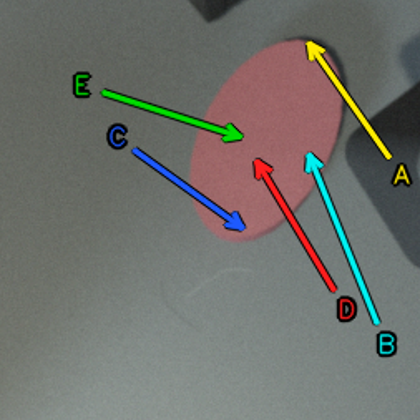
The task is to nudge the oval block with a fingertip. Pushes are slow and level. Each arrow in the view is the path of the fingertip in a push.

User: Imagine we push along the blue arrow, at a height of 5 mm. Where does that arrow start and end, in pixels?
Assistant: From (135, 150) to (241, 227)

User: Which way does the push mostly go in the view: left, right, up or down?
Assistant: right

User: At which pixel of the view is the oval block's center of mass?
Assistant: (266, 143)

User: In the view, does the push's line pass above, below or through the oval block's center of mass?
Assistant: Below it

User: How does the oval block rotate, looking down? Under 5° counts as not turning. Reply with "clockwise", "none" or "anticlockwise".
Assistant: anticlockwise
